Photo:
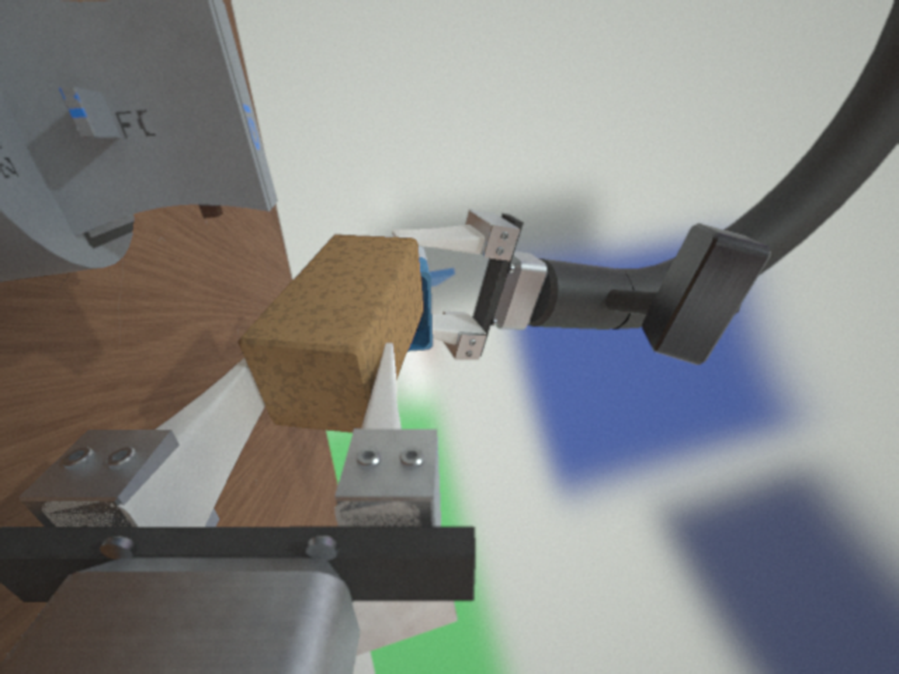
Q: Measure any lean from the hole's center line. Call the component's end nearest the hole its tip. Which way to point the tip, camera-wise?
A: Away from the camera.

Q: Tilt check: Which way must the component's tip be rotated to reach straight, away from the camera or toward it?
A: The tip must be rotated 6° away from the camera.

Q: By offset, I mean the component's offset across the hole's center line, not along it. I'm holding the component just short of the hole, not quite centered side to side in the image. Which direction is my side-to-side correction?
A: Rightward.

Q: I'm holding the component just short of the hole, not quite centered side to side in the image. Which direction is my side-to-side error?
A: Leftward.

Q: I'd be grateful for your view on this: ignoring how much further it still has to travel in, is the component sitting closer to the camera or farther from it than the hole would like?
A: closer

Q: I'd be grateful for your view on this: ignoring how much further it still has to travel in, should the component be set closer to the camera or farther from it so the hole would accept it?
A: farther

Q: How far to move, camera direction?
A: 24.6 mm away from the camera.

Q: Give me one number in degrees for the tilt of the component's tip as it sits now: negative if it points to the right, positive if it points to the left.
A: -17°

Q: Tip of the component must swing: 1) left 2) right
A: 1

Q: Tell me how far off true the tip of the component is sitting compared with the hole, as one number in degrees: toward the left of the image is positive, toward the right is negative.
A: -17°
